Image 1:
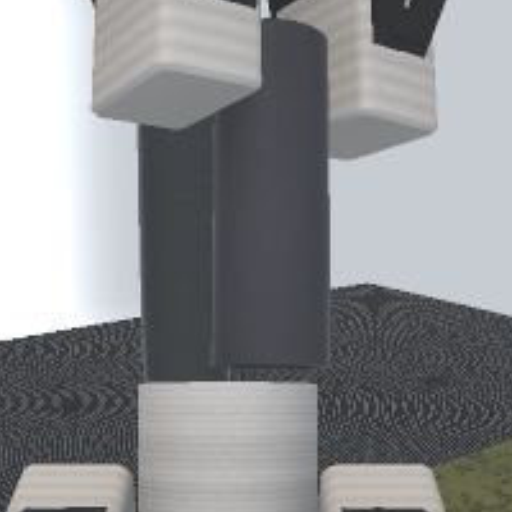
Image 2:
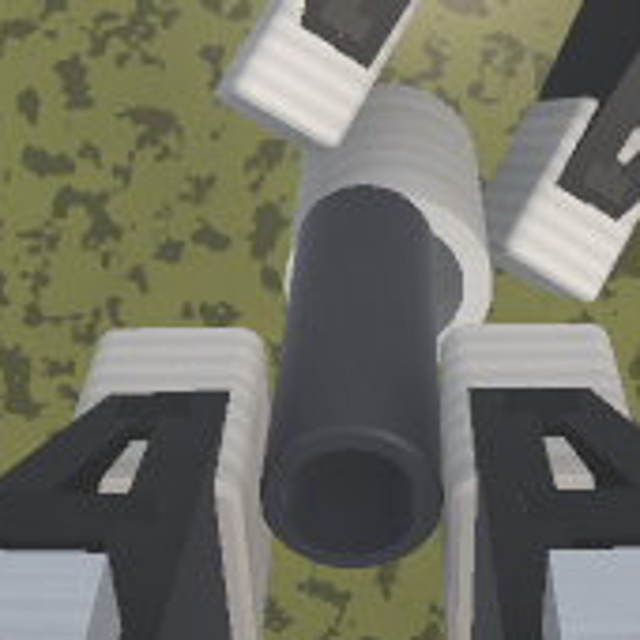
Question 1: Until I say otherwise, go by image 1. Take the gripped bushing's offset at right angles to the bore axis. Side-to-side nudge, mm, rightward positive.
-3.9 mm
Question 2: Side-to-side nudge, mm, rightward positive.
-3.9 mm
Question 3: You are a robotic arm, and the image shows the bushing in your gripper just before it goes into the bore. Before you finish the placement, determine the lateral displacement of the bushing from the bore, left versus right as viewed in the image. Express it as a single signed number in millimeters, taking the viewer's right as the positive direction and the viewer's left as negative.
+3.9 mm
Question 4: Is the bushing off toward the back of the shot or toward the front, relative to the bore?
Toward the front
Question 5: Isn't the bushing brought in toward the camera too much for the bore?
Yes
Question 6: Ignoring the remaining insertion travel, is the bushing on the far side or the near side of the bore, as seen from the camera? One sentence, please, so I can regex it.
It is on the near side.
